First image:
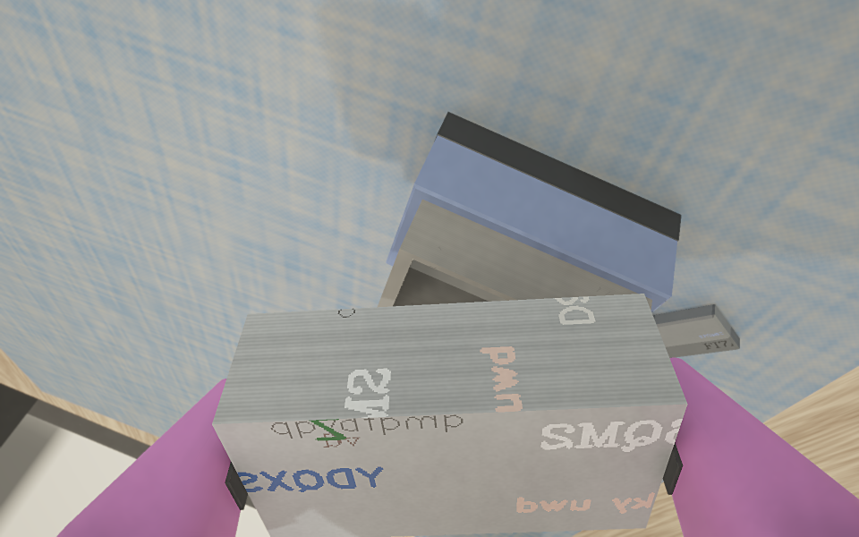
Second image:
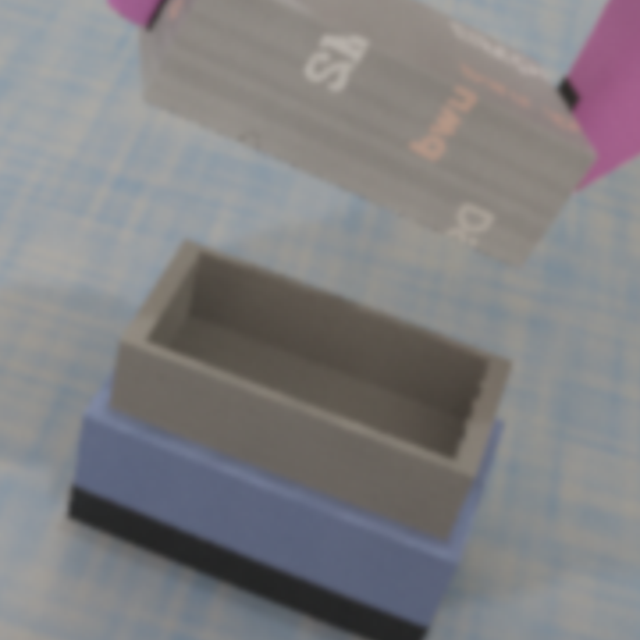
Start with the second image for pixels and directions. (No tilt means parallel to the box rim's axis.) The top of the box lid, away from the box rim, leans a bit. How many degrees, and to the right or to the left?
15.9° to the right

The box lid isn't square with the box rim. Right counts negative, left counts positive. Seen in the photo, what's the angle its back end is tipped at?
-15.9°

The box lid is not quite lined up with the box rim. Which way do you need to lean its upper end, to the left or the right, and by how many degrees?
To the left, 15.9°

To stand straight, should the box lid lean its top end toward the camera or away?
toward

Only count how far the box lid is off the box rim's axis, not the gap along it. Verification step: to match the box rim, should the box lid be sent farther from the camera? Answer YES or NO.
NO

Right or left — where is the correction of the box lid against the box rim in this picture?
Right

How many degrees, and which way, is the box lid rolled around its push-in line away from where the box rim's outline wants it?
21.3° counterclockwise.
